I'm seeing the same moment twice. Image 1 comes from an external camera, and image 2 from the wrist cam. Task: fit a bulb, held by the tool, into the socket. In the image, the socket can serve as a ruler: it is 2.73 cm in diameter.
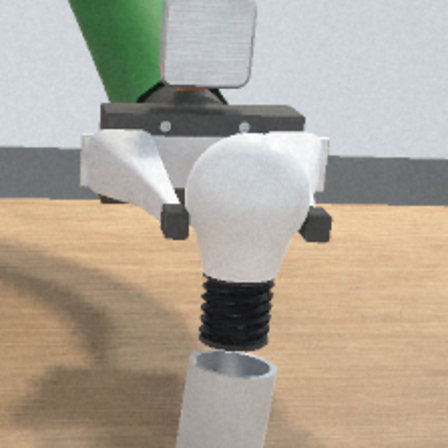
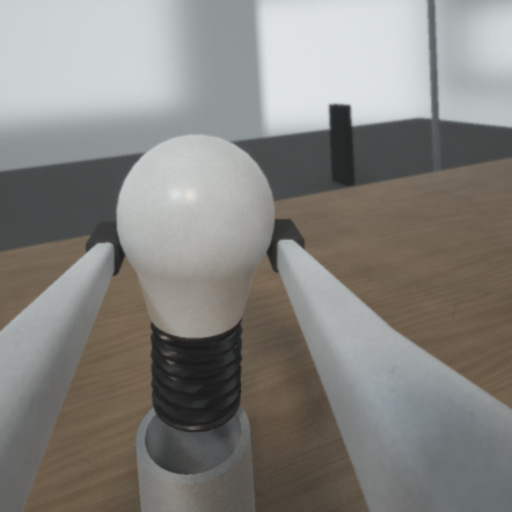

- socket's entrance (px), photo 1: (233, 363)
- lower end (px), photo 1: (232, 341)
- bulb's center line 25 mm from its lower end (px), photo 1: (239, 275)
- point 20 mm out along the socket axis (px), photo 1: (241, 312)
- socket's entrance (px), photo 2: (193, 430)
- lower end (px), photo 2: (196, 399)
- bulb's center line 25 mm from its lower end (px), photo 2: (196, 313)
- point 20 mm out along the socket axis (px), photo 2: (188, 363)
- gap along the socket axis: 8.8 mm
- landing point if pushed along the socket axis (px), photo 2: (198, 428)
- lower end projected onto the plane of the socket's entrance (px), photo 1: (229, 363)
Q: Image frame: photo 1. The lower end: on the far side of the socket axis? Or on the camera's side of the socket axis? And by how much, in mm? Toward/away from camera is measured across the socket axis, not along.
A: 1.0 mm to the camera's side
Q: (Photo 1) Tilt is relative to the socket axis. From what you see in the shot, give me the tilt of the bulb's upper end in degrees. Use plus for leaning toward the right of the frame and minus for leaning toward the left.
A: -4°
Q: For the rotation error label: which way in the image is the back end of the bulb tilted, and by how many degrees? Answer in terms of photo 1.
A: Left, 4°
